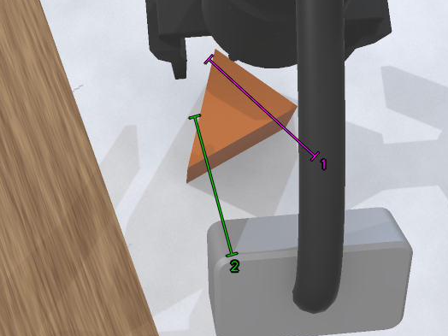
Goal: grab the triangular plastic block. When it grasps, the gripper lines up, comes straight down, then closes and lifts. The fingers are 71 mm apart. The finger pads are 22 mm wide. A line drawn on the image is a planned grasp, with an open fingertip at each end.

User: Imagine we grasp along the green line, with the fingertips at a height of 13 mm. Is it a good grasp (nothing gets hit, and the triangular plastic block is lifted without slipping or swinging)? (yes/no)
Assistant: no
